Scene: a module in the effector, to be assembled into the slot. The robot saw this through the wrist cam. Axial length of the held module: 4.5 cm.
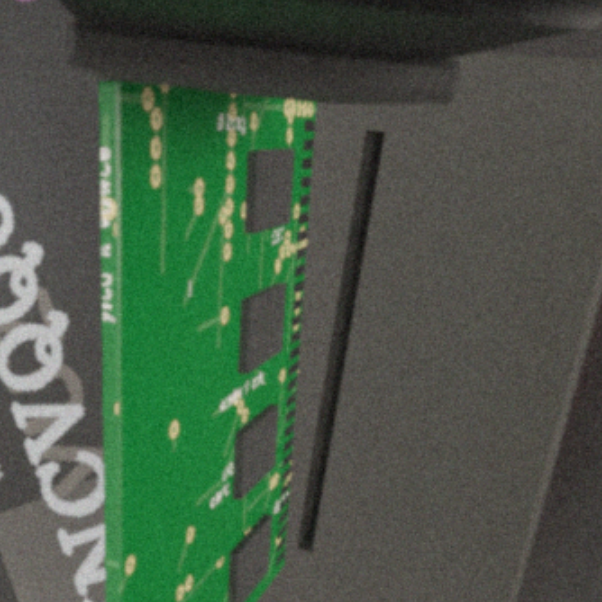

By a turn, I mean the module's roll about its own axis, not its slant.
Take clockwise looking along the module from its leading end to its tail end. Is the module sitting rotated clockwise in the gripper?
yes
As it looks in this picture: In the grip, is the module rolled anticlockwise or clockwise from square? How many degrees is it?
4° anticlockwise
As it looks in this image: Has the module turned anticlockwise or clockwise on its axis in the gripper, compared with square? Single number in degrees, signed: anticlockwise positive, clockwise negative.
+4
